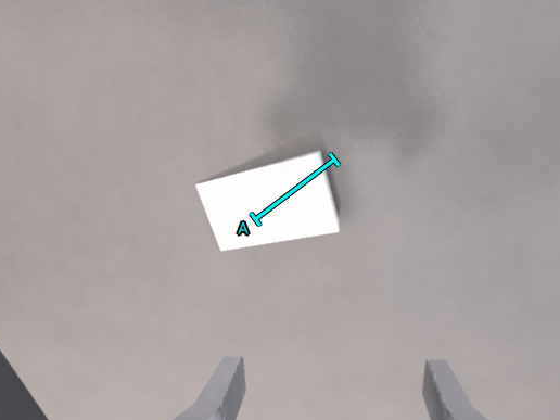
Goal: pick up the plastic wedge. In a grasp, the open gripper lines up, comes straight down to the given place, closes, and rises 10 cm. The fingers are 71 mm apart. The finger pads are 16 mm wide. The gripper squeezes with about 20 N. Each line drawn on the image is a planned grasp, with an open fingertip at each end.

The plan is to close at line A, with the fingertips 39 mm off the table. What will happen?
The fingers miss it, and close on air.
